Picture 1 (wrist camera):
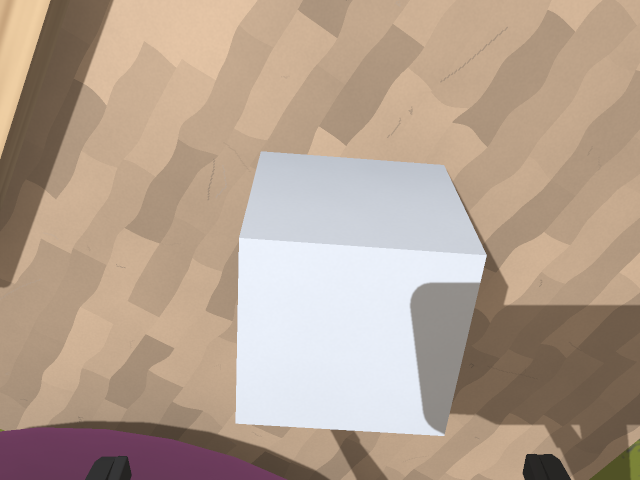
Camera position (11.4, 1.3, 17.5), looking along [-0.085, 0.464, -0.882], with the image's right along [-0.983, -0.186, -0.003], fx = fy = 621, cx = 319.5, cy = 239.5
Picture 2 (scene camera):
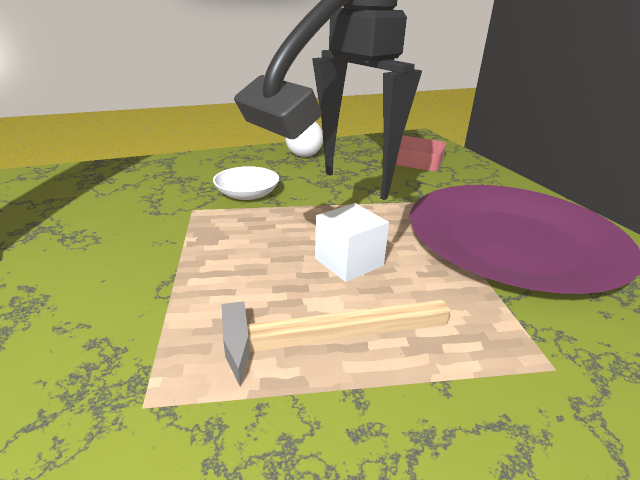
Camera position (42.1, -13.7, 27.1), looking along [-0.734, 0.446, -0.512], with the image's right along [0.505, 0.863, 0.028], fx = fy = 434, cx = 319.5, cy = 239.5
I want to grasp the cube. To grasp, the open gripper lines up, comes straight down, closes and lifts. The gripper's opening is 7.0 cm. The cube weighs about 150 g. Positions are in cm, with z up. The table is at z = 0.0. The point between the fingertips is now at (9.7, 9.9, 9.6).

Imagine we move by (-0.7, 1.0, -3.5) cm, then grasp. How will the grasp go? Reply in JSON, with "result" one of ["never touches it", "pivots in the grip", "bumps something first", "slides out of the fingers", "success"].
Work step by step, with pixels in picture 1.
Open fingertips: (198, 379) and (494, 377)
Their height above the table: 6.1 cm
Way in: clear.
Between the pads: nothing. They close 0.6 cm short of it.
Answer: {"result": "never touches it"}
